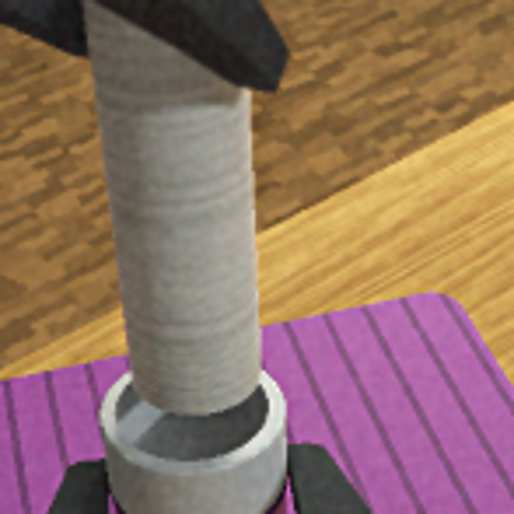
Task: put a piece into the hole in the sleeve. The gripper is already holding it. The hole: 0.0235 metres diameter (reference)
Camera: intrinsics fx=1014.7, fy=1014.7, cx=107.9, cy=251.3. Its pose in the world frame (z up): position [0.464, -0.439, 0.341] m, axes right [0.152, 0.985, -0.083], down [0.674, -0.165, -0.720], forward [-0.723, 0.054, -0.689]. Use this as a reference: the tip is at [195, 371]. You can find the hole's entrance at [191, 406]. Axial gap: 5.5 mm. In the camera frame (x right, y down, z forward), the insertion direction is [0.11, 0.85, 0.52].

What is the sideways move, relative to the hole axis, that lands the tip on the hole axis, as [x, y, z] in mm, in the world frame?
[1.2, -1.4, 0.3]

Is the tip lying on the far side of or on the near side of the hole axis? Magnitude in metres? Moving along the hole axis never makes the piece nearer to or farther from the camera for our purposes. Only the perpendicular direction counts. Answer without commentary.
far side, 0.001 m
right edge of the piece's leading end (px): [261, 366]
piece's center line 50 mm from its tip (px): [168, 55]
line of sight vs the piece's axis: 52 degrees
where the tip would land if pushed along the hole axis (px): [198, 400]
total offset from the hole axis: 0.002 m
